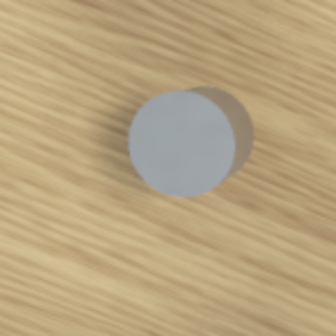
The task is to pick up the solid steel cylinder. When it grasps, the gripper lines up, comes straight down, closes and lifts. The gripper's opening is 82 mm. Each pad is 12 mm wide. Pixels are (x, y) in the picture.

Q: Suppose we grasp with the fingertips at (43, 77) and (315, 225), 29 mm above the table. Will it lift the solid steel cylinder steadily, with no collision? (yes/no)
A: no
